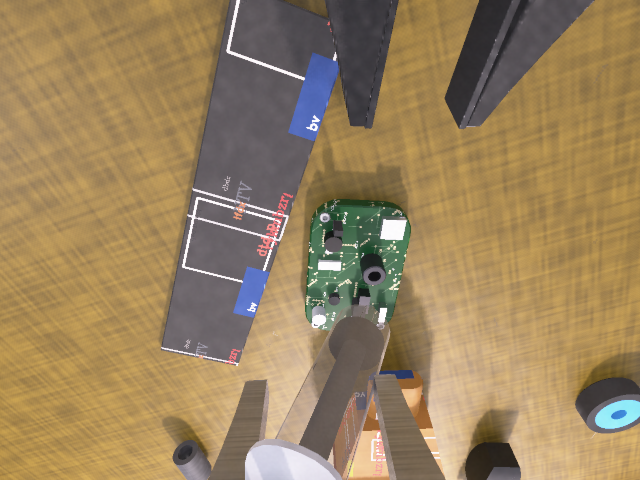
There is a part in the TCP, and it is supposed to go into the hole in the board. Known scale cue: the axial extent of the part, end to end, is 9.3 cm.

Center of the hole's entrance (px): [374, 276]
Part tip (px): [370, 309]
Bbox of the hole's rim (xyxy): [368, 271, 380, 281]
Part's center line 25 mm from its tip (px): [353, 351]
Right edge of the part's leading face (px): [375, 309]
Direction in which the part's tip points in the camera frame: [0.33, -0.41, 0.85]
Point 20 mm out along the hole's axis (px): [382, 308]
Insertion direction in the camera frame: [-0.03, -0.52, 0.85]
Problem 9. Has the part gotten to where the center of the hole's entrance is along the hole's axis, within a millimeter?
No
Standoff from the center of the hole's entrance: 18.4 mm
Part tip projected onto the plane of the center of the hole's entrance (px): [364, 280]
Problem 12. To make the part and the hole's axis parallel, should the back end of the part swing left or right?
Right
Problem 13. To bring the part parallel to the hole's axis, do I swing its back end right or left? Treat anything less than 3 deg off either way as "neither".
Right
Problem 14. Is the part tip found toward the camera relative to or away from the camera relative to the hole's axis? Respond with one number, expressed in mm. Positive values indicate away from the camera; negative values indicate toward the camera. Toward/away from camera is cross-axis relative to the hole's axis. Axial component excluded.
0.8
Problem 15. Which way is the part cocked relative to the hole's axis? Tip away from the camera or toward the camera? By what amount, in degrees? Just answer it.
11 deg away
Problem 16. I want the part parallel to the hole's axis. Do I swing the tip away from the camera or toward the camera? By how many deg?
11 deg toward
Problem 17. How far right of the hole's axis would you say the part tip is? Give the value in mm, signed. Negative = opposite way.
-4.7
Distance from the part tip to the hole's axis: 4.7 mm
